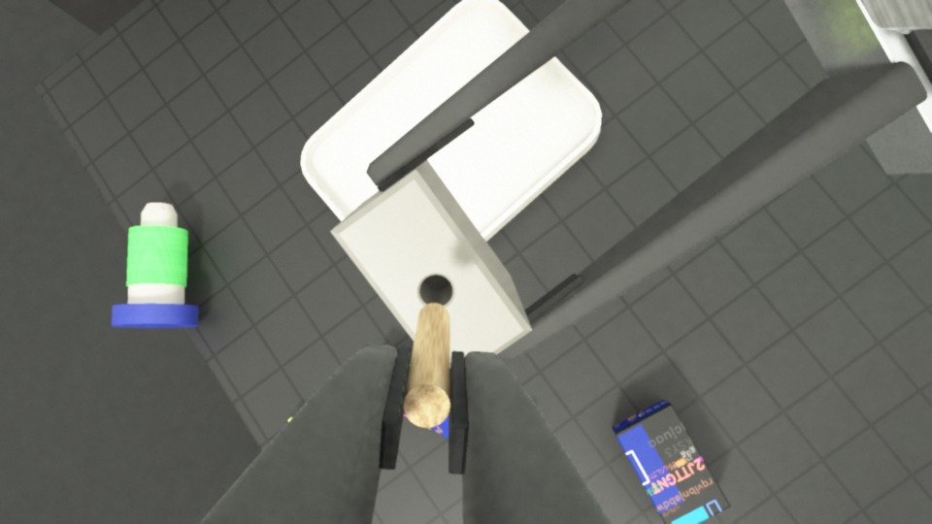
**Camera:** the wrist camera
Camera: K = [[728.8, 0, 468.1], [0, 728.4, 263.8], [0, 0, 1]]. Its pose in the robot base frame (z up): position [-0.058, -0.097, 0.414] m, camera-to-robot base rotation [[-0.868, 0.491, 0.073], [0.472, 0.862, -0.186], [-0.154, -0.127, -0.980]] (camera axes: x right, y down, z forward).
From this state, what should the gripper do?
It's lined up and straight, so push it straight in.
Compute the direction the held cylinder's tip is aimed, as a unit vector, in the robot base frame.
[0.00, -0.36, -0.93]
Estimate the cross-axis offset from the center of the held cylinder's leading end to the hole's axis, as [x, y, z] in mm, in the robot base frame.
[0.0, 0.0, 0.0]
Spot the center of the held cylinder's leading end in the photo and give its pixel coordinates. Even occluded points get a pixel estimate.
(433, 318)
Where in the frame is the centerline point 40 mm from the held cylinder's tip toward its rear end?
(427, 398)
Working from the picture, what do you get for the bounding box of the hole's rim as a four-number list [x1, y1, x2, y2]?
[419, 275, 452, 307]
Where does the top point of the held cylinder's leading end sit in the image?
(433, 303)
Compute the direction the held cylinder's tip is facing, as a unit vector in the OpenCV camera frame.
[-0.03, -0.19, 0.98]
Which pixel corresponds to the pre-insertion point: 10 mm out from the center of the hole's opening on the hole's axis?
(435, 302)
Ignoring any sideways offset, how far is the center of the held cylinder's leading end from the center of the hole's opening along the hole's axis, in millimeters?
Hard to tell when looking along the axis: roughly 19 to 36 mm. A look from the side would help.
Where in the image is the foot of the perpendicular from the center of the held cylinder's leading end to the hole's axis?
(433, 318)
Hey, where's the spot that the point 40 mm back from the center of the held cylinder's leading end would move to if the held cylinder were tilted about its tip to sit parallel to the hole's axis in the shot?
(427, 398)
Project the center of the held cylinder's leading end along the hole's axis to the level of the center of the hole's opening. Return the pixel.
(436, 291)
